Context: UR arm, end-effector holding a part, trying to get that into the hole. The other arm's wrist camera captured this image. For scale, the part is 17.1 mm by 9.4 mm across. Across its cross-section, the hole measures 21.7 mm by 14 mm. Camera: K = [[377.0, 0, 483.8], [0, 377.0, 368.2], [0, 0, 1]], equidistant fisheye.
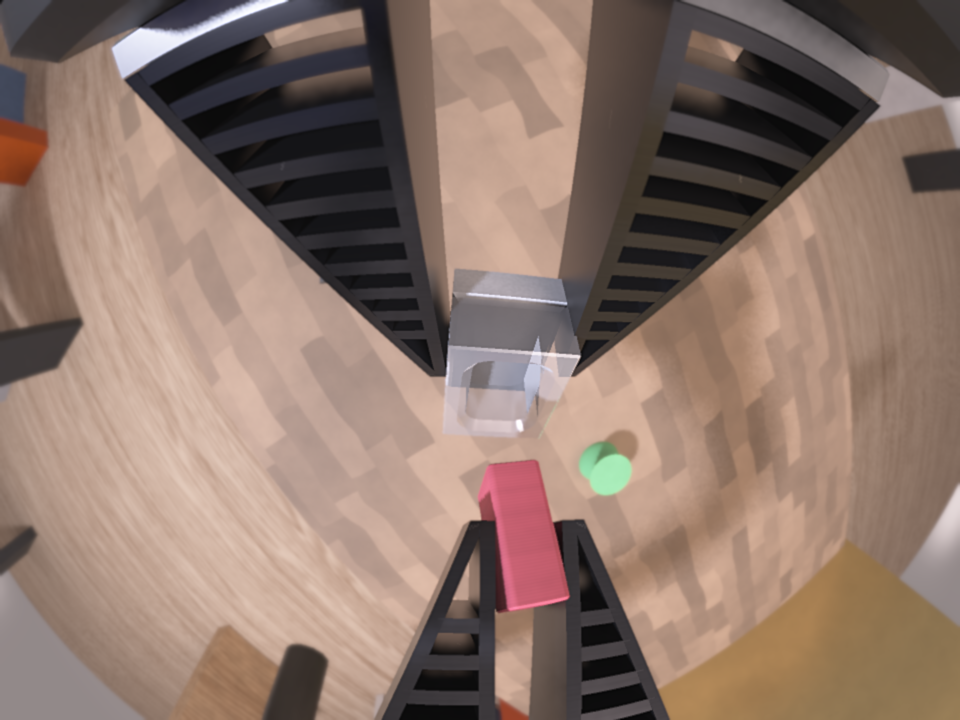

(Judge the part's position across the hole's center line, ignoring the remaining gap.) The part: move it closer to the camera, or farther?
Closer
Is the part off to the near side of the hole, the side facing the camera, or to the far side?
far
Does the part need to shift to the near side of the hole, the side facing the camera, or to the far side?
near
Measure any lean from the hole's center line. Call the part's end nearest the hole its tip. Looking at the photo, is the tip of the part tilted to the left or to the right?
To the left.
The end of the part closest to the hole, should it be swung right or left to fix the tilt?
It should be swung right.
